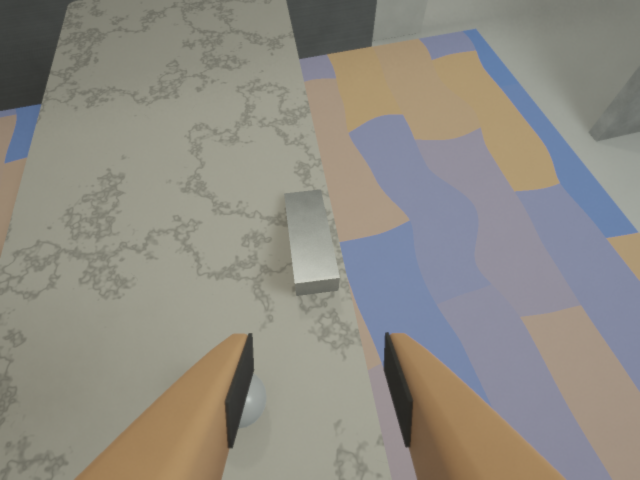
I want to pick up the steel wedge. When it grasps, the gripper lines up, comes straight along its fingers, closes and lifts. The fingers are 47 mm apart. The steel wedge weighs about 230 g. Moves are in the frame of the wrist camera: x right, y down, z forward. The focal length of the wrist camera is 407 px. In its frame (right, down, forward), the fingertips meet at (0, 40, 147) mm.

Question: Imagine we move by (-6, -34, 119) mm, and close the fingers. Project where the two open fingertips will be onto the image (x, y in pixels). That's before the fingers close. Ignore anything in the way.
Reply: (274, 248) and (346, 248)

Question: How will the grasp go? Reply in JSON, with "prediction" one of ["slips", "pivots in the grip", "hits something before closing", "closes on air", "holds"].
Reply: {"prediction": "closes on air"}
